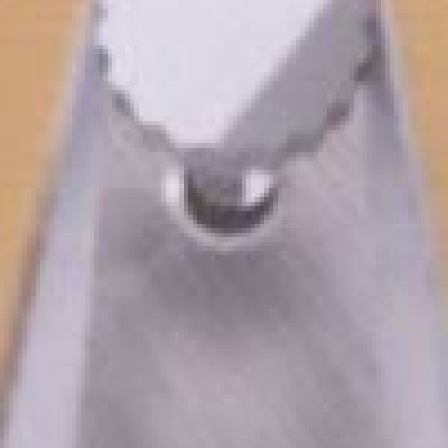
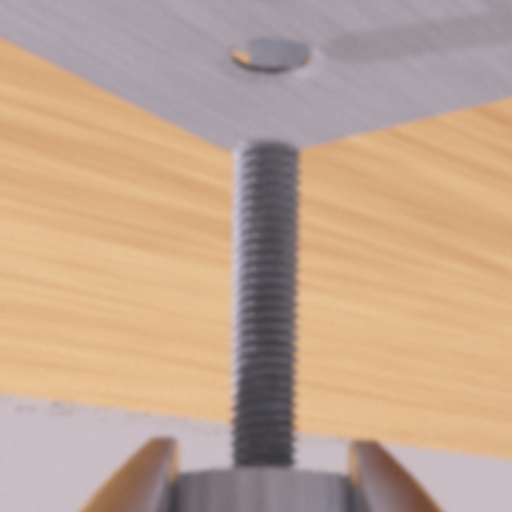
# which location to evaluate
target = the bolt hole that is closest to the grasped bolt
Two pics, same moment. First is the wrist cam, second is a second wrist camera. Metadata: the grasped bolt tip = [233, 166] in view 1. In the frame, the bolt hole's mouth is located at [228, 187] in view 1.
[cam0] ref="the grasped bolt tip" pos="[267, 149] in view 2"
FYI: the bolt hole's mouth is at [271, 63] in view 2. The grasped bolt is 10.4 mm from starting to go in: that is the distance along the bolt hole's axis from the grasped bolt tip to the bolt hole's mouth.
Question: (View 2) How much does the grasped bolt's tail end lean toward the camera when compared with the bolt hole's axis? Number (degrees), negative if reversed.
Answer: 0
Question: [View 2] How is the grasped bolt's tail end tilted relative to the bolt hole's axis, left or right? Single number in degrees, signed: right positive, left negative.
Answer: 0
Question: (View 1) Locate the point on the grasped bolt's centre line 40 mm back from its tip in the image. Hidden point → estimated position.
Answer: [234, 42]
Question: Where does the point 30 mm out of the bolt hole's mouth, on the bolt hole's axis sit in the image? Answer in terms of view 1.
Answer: [229, 109]
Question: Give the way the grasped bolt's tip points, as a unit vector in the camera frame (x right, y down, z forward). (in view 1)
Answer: [0.02, 0.31, 0.95]
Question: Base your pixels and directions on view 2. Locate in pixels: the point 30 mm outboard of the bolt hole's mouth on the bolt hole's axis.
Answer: [268, 317]
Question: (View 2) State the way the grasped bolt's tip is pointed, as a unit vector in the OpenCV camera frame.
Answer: [0.01, -1.00, 0.08]
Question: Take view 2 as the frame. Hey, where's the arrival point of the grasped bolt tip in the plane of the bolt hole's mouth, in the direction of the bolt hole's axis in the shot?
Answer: [268, 61]
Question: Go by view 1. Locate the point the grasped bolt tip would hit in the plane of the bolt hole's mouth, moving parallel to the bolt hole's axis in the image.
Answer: [232, 190]
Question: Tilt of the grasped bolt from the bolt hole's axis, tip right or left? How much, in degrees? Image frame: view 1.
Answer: 0 degrees
